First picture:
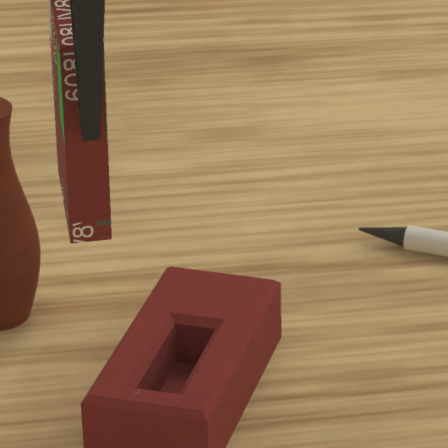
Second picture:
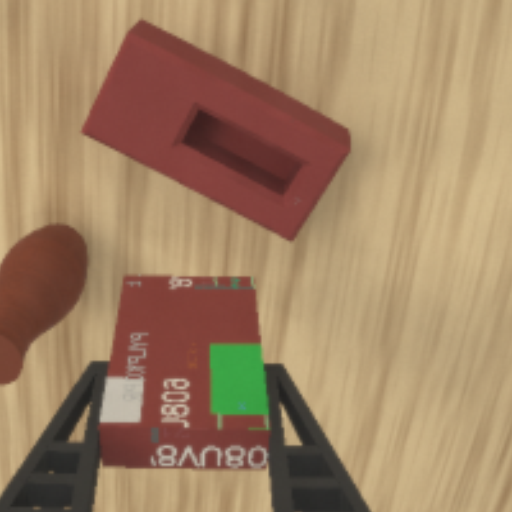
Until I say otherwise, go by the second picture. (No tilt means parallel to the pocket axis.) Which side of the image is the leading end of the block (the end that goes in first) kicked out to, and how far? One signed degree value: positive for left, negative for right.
8°
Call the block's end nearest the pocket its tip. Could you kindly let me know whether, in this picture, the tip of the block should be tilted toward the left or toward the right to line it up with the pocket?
The tip should be tilted toward the right.
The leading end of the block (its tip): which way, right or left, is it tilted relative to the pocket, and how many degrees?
Left, 8°
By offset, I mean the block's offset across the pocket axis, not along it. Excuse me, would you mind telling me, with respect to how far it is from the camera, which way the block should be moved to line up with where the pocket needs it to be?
Nearer the camera
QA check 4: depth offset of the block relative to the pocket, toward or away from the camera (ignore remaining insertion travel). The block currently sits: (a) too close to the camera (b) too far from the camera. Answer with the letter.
b
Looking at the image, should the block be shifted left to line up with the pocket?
No
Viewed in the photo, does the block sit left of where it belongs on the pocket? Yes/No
Yes
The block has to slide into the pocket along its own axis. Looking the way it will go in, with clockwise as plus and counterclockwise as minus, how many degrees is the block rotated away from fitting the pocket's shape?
-26°
